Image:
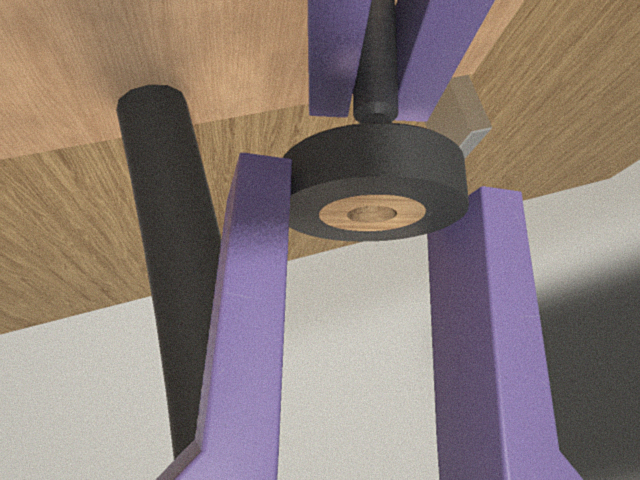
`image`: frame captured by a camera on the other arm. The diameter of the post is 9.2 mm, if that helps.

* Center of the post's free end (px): (375, 121)
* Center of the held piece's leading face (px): (370, 166)
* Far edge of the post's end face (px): (375, 128)
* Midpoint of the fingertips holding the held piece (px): (368, 196)
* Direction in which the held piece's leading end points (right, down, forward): [0.00, -0.95, 0.30]
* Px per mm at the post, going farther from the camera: 2.6
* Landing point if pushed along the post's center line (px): (369, 124)
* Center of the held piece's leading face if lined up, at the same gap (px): (376, 164)
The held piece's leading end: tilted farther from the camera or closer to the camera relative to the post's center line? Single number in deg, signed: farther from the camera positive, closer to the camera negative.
-0.6
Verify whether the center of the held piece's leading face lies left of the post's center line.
Yes
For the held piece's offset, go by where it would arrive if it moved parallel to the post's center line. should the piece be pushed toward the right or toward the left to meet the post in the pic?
toward the right
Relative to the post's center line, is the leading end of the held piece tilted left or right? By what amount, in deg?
1.4 degrees left
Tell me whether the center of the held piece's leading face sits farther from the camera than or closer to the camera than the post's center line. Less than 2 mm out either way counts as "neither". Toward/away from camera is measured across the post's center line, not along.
neither
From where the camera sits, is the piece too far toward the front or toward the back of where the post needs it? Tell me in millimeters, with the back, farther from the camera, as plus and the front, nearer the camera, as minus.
+1 mm
